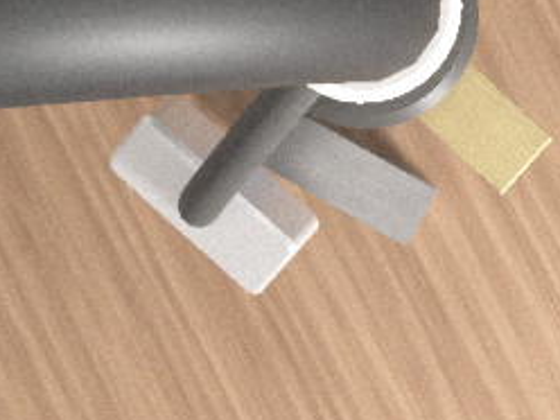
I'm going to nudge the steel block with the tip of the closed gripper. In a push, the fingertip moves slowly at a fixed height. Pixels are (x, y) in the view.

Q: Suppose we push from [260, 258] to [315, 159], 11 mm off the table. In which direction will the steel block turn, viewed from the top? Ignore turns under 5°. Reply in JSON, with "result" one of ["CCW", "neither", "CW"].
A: {"result": "CW"}
